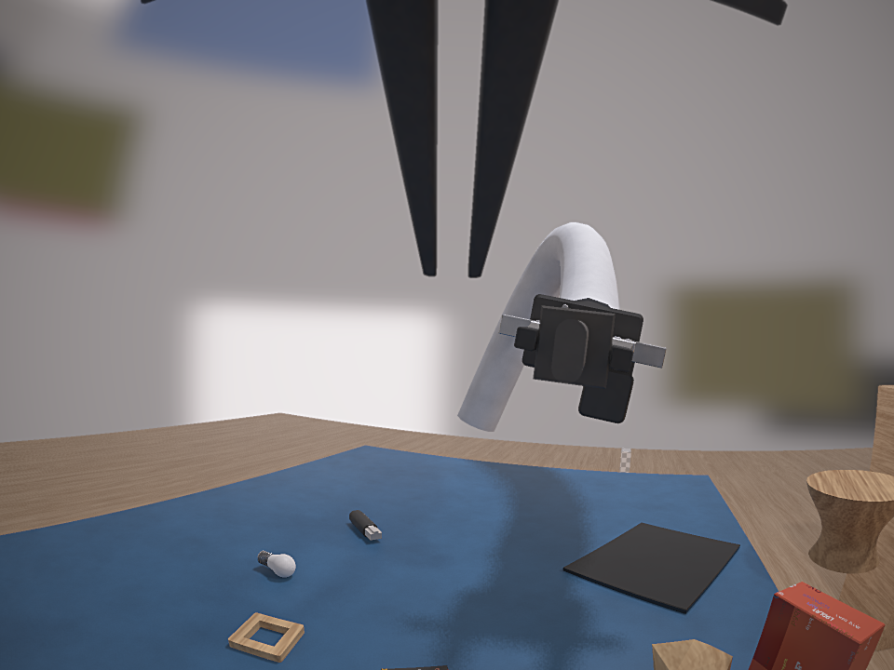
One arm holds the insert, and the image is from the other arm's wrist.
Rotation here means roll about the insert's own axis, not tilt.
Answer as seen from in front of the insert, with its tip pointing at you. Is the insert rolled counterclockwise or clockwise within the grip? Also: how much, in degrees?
counterclockwise, 4.8°
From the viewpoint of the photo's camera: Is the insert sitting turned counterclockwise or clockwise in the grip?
counterclockwise
